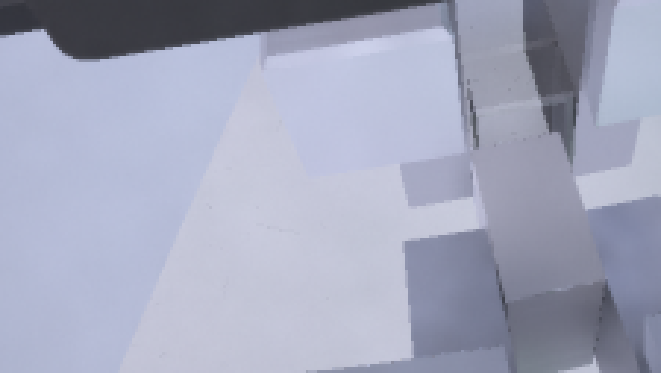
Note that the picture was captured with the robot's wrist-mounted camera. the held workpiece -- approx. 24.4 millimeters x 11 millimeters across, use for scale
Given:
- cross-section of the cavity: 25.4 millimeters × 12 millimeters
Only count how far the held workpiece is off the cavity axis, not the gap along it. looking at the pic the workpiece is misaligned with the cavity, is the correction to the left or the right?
to the right
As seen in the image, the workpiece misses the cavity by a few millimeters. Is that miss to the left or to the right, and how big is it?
To the left, 2 mm
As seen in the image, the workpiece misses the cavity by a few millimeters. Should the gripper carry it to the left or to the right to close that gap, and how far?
To the right, 2 mm
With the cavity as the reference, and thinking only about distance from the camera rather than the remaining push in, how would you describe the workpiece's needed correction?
Further from the camera
